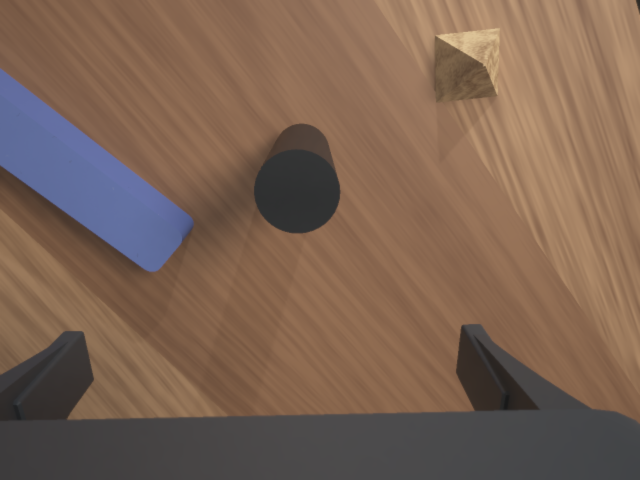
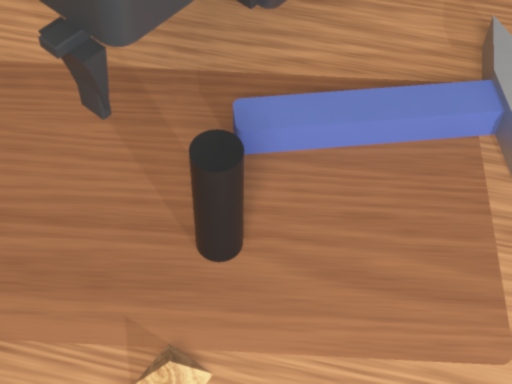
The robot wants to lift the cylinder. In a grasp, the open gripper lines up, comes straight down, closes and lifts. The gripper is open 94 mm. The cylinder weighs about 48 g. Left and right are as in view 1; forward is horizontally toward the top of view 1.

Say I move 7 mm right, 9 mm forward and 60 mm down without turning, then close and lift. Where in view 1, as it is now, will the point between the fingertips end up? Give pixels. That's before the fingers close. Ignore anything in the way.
(305, 238)

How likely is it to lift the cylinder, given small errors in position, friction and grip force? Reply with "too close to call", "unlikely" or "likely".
unlikely

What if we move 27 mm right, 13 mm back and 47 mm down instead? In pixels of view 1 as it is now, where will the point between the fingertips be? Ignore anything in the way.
(359, 307)

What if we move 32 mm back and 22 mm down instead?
(283, 396)

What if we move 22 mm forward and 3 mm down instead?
(272, 267)

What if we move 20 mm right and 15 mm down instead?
(349, 321)

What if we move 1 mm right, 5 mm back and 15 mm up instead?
(273, 410)

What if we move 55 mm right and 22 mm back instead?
(478, 418)

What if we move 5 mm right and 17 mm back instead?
(295, 407)
